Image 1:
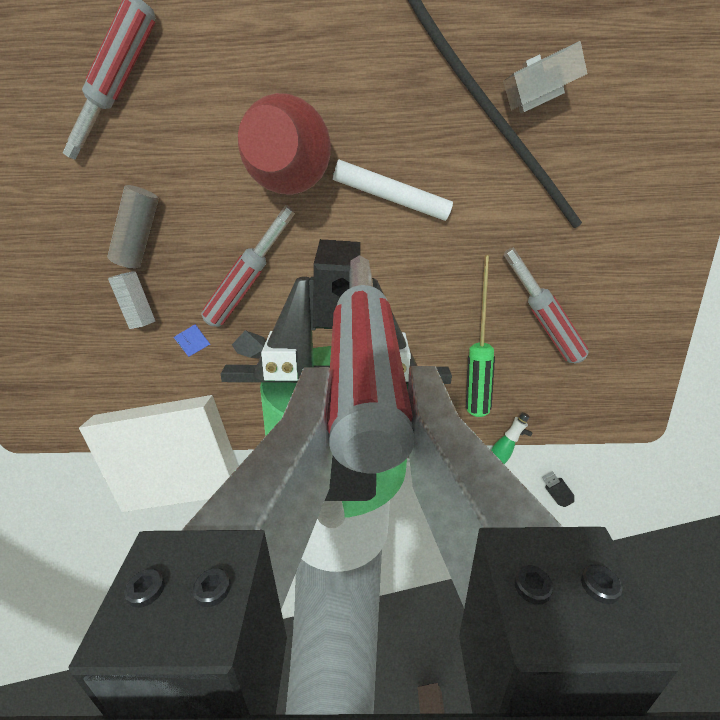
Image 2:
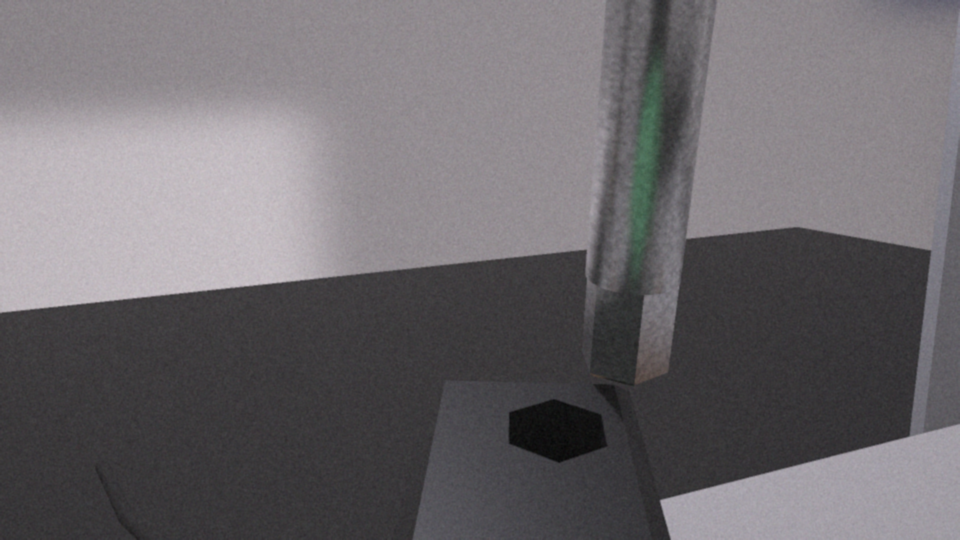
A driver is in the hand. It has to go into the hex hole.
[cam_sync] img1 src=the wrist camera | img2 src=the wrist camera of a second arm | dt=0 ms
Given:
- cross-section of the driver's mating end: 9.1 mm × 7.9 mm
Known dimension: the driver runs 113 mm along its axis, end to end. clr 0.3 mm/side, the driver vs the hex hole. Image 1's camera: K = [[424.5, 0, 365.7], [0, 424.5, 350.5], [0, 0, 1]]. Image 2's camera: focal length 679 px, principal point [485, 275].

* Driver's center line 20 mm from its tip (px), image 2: [642, 176]
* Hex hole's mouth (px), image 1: [341, 287]

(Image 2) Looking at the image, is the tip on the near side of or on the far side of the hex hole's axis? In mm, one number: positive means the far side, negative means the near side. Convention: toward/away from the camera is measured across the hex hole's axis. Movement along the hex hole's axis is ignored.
11.9

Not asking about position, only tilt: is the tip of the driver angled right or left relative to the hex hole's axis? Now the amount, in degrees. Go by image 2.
1° left
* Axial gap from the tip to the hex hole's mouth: 0.2 mm
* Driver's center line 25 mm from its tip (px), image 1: [361, 287]

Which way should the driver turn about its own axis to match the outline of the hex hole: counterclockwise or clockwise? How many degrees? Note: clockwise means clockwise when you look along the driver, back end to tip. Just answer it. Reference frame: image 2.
5° clockwise
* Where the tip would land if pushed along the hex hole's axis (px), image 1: [359, 264]
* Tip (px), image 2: [623, 366]

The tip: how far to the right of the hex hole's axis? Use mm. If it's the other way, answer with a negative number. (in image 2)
5.9

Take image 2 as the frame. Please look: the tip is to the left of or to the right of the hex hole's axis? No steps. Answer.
Right
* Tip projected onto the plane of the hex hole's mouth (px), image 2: [622, 368]
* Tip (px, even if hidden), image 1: [359, 265]
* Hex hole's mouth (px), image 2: [556, 428]
